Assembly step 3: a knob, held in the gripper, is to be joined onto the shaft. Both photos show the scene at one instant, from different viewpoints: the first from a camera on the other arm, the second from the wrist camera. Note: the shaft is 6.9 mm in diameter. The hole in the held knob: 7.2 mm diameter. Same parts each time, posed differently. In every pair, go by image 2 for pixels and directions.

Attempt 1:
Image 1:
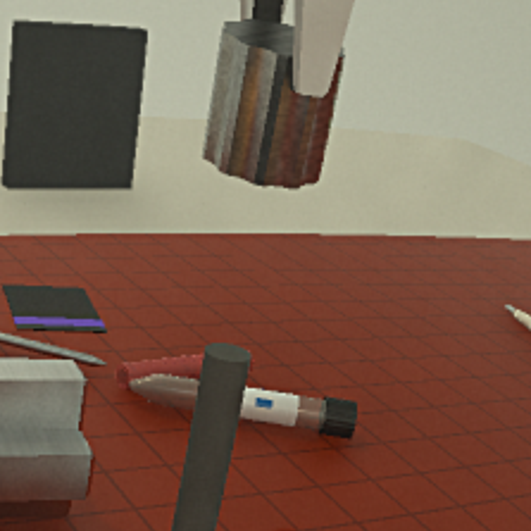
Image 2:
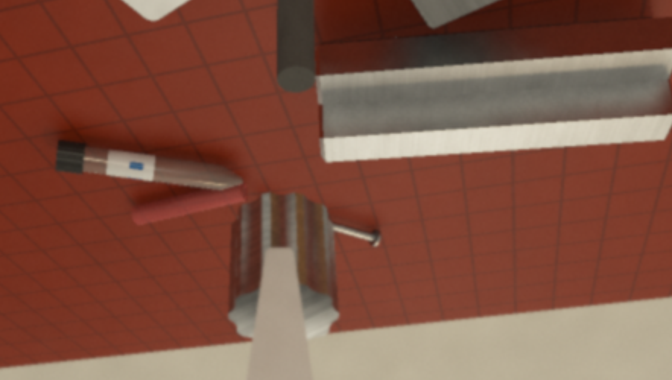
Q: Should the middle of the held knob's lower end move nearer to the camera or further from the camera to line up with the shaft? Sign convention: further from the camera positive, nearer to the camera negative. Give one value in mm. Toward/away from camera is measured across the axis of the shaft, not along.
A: -6.3

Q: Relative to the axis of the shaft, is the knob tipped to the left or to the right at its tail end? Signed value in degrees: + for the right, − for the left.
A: 1

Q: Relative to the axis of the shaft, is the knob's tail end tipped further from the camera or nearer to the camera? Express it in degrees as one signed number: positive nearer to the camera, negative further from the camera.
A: 10
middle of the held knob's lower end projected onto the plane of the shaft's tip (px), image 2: (281, 102)

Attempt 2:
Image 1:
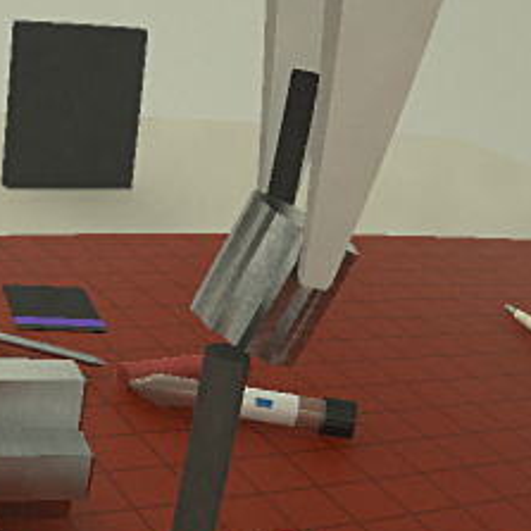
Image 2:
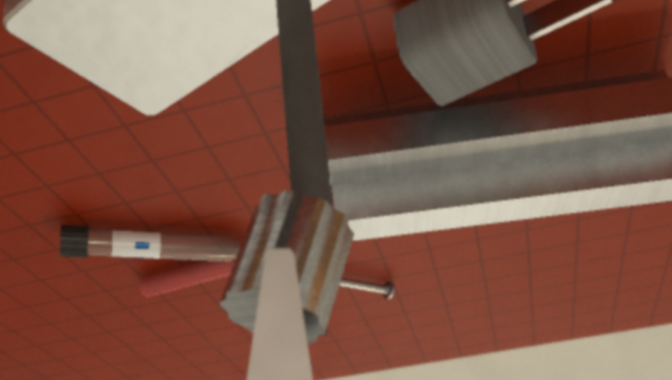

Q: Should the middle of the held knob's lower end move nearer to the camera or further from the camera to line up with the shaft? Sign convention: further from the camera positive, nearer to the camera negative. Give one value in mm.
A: 0.2

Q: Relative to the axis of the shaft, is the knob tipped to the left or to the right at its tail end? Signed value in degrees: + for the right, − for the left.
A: -20

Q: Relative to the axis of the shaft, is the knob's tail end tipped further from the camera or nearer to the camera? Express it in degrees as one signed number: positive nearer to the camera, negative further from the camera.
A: 3
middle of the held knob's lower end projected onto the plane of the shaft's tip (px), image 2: (302, 206)

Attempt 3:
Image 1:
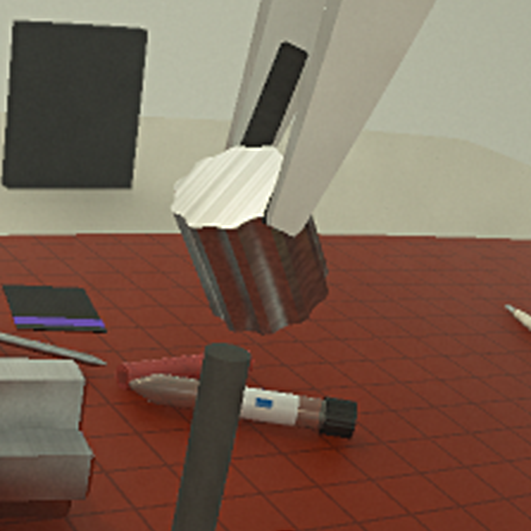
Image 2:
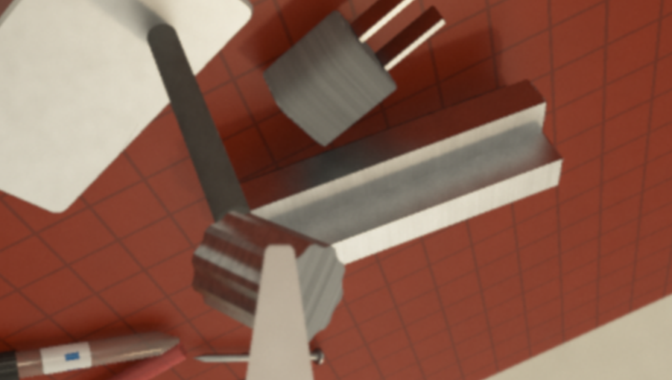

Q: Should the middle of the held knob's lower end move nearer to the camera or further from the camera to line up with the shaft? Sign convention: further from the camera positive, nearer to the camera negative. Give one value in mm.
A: 3.3

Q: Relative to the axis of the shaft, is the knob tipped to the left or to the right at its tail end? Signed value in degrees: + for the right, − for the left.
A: 32

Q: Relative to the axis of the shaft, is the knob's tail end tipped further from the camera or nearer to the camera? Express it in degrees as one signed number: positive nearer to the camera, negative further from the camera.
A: 13
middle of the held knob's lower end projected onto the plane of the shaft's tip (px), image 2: (213, 215)

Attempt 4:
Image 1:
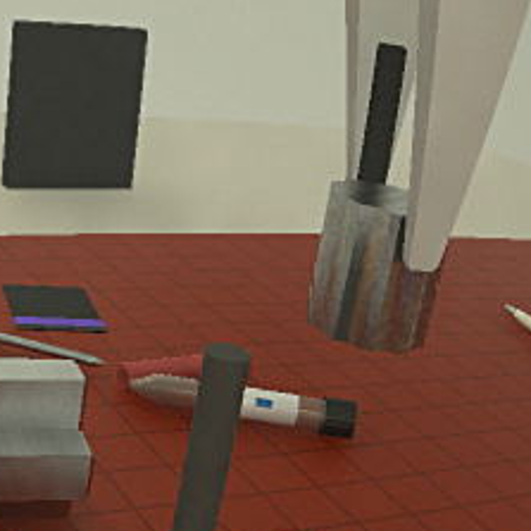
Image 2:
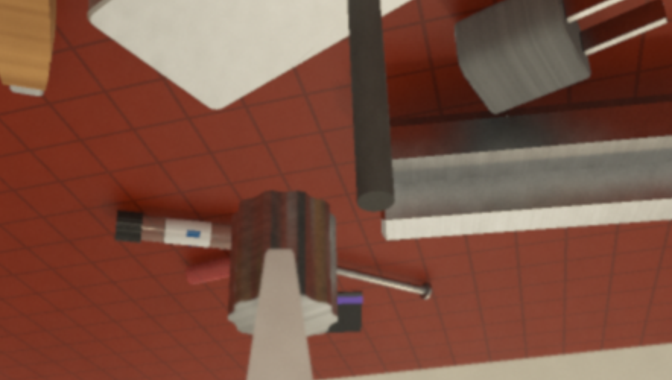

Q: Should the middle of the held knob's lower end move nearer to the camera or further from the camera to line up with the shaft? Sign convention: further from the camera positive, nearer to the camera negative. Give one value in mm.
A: 9.2

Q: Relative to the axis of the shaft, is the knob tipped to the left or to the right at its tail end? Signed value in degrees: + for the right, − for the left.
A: -1

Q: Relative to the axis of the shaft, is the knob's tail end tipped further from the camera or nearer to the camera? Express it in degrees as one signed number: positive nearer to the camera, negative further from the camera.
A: 1
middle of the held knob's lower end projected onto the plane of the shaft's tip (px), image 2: (283, 176)

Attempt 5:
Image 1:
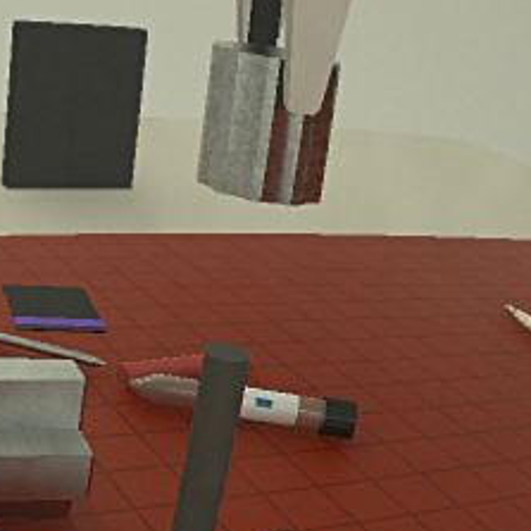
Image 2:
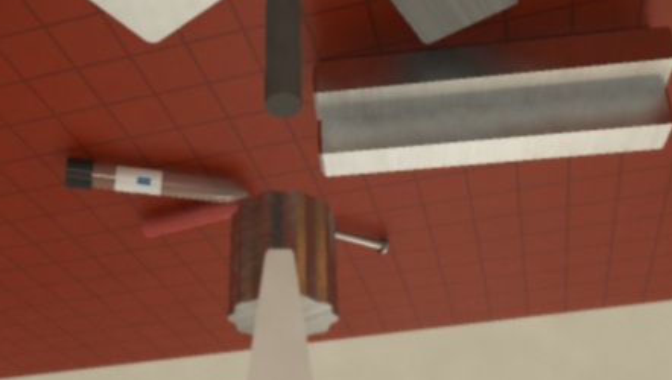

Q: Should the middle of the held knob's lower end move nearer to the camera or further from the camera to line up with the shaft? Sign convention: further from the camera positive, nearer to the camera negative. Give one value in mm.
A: 1.4

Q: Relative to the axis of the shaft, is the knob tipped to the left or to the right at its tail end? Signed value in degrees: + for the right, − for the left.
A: 0

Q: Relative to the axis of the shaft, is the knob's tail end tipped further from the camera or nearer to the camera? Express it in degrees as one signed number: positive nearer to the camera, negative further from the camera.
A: 0
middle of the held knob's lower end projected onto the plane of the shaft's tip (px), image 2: (282, 100)
